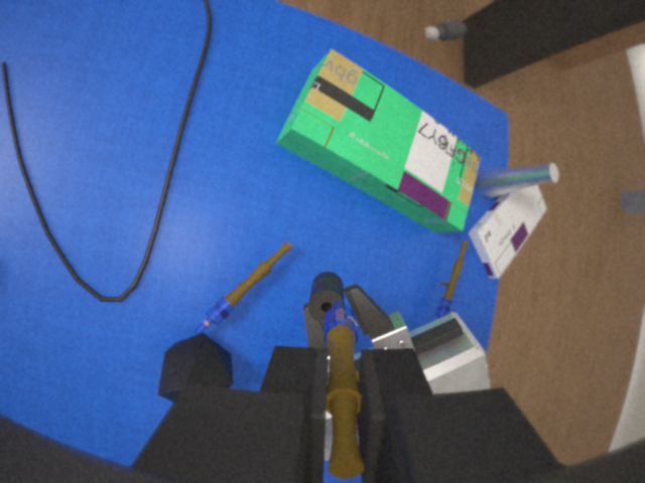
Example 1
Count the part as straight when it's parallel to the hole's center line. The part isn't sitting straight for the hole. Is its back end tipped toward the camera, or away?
Toward
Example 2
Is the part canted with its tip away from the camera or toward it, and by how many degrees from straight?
Tip away from the camera, 2°
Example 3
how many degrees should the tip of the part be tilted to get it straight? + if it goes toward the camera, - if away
+2°
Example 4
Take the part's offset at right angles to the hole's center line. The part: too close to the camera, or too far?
Too close
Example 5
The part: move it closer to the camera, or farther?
Farther
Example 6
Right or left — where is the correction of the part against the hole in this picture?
Left
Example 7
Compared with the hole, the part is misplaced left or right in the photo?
Right
